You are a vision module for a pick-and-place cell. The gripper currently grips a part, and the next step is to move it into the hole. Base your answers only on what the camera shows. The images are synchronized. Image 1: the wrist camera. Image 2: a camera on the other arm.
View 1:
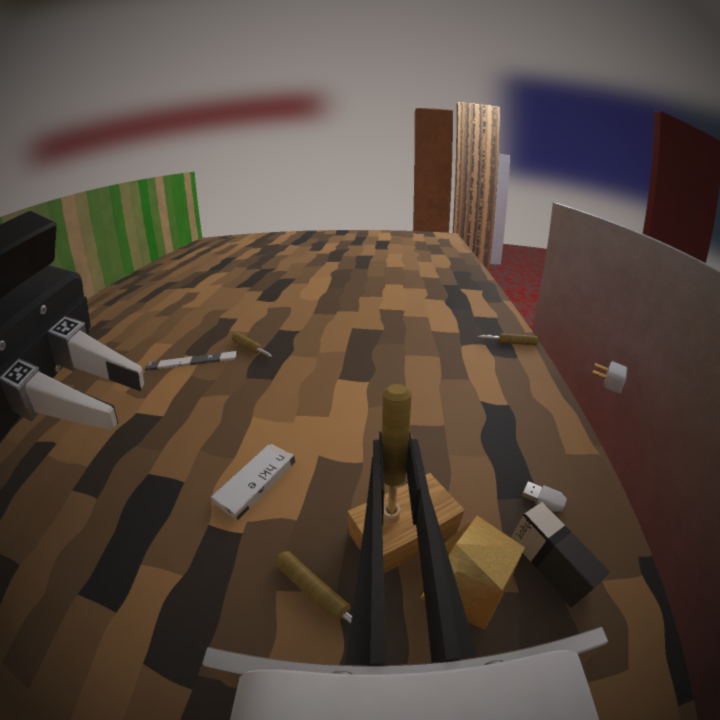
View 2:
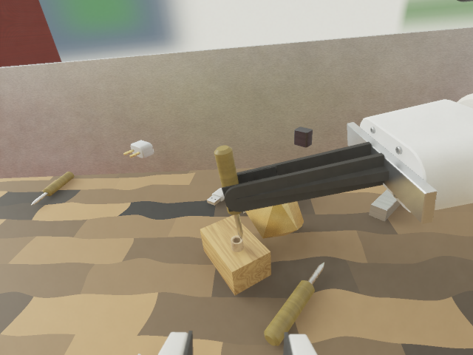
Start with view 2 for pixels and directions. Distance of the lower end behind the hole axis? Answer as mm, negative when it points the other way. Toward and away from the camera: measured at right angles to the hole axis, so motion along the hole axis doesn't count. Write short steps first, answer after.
View 2: lower end at (241, 239), hole at (236, 239)
View 1: lower end at (391, 514), hole at (391, 509)
Let g be the gap along the axis, d the offset away from view 2's camera, and s the offset to the right in view 2
s ≈ 4.0 mm
In view 2 it looks -0.1 mm out along the axis: 0.74 g + 0.68 d - 0.01 s = -0.1
In view 1 it looks 0.3 mm across the axis (right is positive): 0.99 d + 0.15 s = 0.3
Solving: g = 0.2 mm, d = -0.3 mm
So: -0.3
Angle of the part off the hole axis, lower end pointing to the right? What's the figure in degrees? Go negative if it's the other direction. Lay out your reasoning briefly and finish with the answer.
Lower end at (241, 239)
50 mm back along its center line: (230, 187)
If it were straight, that would be at (236, 186)
The difference has a component of 5.9 px to the left
At about 1.41 px/mm, that's 5.9 / 1.41 = 4.2 mm
Its tail end leans asin(4.2 / 50) = 5° that way, so its lower end points to the right
So: +5
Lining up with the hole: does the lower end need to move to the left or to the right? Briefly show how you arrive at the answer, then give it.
Lower end at (241, 239), hole at (236, 239)
Gap along the axis ≈ 0.2 mm
Pushed straight in, it lands at (241, 239)
Its miss has a component of 5.0 px to the right
Scale that way ≈ 1.25 px/mm
Offset = 5.0 / 1.25 = 4.0 mm
So: left
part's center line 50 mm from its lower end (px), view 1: (394, 446)
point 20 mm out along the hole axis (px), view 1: (393, 487)
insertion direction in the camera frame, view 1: [0.01, 0.86, 0.52]
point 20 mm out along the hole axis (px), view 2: (234, 220)
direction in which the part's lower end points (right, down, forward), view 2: [0.16, 0.85, 0.50]
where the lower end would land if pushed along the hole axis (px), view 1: (391, 515)
